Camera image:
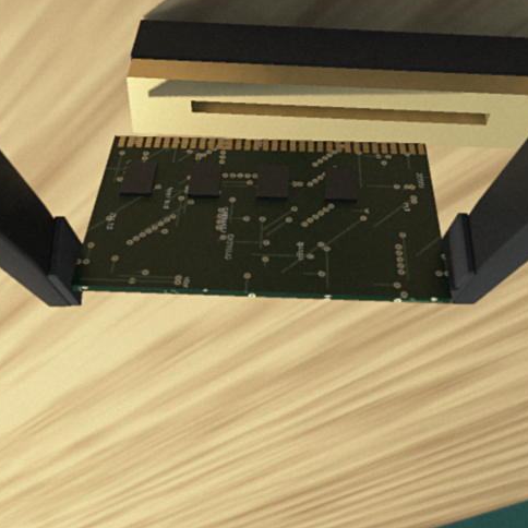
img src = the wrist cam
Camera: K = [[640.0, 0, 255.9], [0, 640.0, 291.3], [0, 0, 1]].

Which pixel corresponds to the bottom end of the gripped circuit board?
(268, 141)
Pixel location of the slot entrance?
(340, 113)
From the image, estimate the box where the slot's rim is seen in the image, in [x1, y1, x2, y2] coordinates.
[190, 100, 490, 125]
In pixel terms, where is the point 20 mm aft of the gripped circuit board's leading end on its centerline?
(264, 204)
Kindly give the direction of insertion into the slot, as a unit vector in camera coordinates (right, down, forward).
[0.01, -0.74, 0.67]
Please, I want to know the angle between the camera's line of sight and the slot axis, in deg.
33°
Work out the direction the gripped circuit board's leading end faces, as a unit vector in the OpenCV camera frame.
[0.05, -0.78, 0.62]
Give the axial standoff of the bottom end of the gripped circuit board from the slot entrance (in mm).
13 mm
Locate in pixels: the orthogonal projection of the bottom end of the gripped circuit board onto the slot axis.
(344, 144)
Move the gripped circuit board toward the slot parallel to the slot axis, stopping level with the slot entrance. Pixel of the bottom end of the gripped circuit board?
(268, 110)
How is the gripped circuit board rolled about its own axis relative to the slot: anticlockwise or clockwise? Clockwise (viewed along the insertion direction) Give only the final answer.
Anticlockwise
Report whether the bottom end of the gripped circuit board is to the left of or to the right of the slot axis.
Left
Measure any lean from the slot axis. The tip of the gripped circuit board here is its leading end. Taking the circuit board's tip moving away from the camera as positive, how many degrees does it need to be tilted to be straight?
3°
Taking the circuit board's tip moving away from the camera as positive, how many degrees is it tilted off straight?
-3°
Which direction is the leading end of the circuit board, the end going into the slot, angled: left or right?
right
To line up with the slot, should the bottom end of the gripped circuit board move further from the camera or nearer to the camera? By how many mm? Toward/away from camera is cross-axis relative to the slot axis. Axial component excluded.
Further, 2 mm
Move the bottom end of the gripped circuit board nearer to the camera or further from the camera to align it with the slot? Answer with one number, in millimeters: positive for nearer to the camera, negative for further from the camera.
-2
